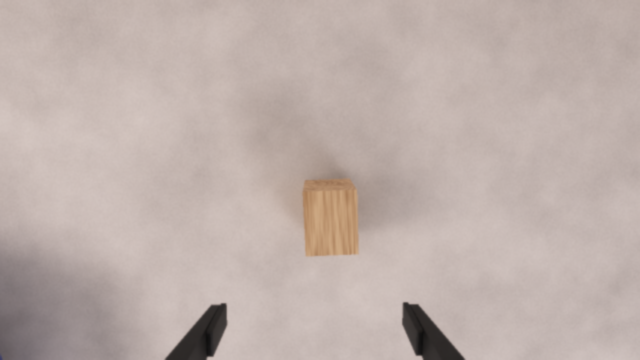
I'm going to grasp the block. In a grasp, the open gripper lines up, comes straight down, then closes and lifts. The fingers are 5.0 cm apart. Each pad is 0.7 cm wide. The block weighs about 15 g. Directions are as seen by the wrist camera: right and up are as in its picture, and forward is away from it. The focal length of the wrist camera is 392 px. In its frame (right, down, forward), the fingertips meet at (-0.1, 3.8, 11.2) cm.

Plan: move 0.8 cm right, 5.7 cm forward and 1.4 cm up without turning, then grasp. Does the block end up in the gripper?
No

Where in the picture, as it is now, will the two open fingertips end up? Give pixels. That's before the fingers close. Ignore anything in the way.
(278, 237) and (394, 237)

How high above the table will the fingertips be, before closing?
4.2 cm
